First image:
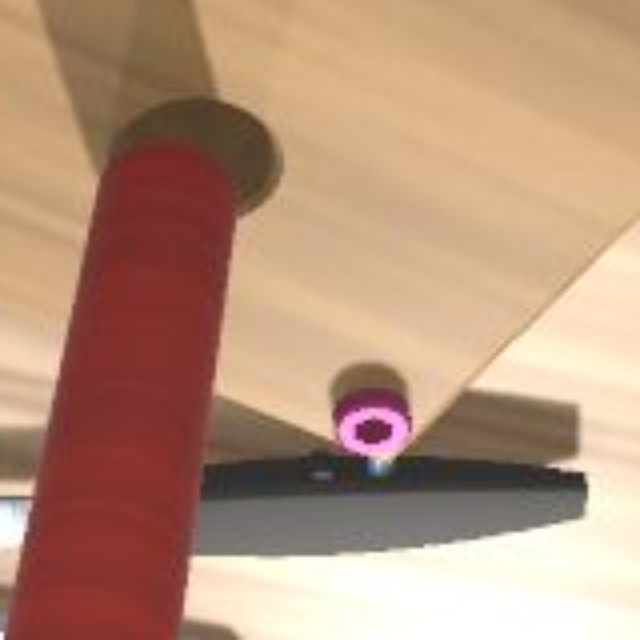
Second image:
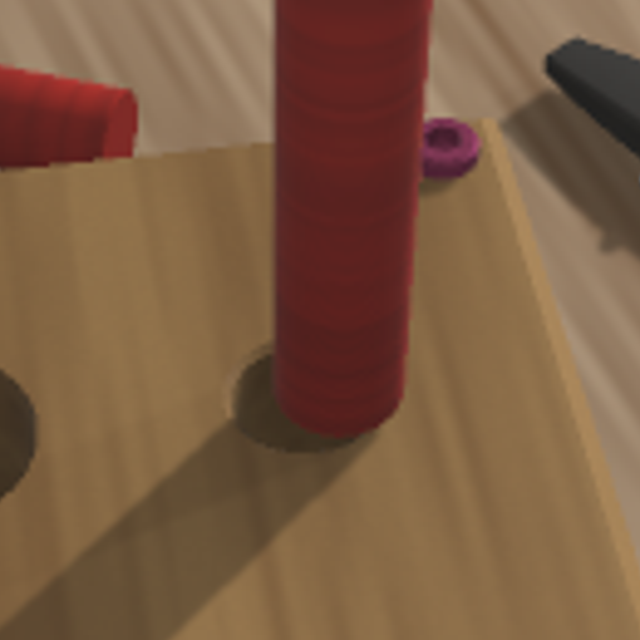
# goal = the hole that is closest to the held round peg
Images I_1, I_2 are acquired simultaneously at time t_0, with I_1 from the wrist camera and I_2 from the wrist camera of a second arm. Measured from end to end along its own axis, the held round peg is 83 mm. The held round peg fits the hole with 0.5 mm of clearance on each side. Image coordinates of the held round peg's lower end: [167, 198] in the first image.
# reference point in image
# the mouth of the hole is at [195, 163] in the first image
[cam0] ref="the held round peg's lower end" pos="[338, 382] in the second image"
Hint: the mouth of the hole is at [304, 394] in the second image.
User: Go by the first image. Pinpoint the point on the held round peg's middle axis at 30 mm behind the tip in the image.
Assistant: [110, 527]
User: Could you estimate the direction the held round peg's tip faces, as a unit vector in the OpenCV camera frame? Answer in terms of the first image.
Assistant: [0.17, -0.63, 0.76]
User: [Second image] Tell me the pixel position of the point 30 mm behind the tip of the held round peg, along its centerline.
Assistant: [349, 91]
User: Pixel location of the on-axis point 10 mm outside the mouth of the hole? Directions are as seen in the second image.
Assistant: [304, 292]
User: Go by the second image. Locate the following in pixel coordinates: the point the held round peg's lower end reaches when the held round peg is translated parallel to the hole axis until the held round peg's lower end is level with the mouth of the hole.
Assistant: [338, 398]
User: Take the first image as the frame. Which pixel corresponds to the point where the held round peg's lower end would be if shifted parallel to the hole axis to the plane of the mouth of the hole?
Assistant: [167, 182]
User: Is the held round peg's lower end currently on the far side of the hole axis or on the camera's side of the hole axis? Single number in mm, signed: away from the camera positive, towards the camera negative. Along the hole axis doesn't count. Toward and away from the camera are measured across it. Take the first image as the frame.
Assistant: 1.6
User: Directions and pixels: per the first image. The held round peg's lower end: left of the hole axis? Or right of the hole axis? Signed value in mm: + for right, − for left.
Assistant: -1.9
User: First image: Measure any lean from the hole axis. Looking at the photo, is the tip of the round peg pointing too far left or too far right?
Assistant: It's pointing too far right.
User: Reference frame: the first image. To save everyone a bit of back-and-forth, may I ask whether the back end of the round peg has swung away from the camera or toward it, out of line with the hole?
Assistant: Toward
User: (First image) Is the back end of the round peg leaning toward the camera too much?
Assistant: Yes
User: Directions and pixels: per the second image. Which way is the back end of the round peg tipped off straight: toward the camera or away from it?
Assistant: The back end is tipped toward the camera.
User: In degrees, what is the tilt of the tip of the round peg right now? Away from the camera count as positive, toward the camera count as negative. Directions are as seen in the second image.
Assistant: +8°
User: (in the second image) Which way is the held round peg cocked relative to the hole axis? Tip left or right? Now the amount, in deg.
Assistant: Left, 1°
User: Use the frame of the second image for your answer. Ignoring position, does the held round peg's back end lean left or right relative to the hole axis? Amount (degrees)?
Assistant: Right, 1°
